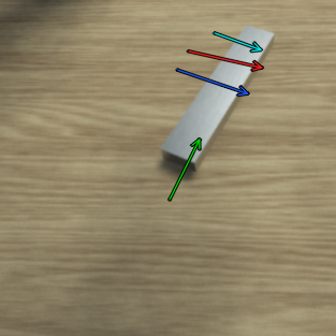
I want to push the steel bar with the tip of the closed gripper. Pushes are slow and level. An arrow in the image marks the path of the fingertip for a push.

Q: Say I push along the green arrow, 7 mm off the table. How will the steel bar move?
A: It slides along with almost no turn.
